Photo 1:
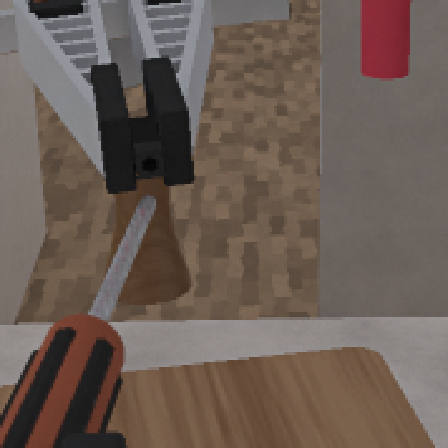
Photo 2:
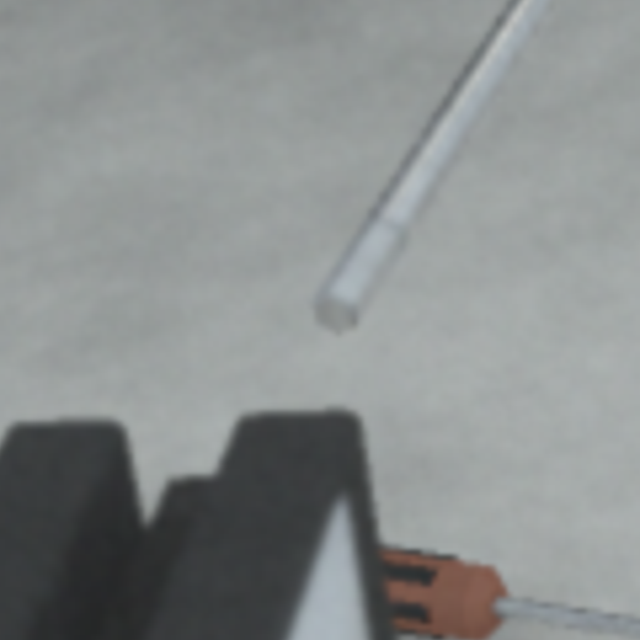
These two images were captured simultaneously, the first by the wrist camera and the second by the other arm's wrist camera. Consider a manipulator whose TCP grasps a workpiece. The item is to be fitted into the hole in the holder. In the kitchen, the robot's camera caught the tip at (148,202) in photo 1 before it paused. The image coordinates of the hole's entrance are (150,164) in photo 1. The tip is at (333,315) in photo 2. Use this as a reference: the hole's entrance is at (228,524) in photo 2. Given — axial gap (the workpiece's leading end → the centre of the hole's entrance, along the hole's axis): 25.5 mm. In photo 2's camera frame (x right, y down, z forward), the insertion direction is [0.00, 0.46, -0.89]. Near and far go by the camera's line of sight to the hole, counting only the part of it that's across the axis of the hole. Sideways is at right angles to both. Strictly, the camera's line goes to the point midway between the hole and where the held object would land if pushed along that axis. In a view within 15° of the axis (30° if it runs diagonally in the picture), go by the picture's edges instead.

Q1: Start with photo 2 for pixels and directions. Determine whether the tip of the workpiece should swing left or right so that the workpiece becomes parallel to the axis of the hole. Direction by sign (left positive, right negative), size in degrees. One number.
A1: -7.1
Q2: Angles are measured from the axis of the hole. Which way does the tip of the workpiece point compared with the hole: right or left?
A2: Left
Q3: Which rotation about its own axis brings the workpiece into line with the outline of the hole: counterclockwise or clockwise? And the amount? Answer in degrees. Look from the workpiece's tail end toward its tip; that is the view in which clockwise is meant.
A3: 0.0 degrees
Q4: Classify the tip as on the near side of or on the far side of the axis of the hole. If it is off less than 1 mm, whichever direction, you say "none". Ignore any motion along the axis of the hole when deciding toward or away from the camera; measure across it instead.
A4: Near side
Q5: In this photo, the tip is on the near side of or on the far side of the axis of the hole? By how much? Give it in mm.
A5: 2.8 mm to the near side
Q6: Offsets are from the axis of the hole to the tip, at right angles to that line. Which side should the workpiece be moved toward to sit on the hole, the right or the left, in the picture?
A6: left
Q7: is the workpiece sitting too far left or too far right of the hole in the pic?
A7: too far right
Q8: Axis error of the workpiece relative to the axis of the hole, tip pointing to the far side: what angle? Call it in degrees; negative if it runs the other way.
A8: 12.9
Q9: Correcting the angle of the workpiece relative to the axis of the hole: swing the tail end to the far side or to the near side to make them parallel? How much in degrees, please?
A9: 12.9 degrees to the far side
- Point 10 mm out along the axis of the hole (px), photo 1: (154,181)
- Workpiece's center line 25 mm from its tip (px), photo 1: (132,239)
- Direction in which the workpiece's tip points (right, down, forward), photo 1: [0.02, -0.45, 0.89]
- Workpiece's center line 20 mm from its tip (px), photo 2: (427,168)
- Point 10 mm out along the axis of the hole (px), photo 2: (259,446)
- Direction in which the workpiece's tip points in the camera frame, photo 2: [-0.21, 0.57, -0.79]
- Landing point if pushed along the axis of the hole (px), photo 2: (263,496)
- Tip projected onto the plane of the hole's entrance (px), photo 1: (138,158)
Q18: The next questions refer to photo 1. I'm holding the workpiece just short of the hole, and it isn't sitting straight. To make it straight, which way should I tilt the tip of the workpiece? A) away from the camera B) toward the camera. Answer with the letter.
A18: B
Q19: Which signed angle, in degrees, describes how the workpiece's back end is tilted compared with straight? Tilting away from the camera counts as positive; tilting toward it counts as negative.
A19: -9.6°
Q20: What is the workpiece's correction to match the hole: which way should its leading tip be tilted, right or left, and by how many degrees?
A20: Left, 11.1 degrees
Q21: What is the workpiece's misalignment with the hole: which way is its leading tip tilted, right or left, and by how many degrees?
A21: Right, 11.1 degrees
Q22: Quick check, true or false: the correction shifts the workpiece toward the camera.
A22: False
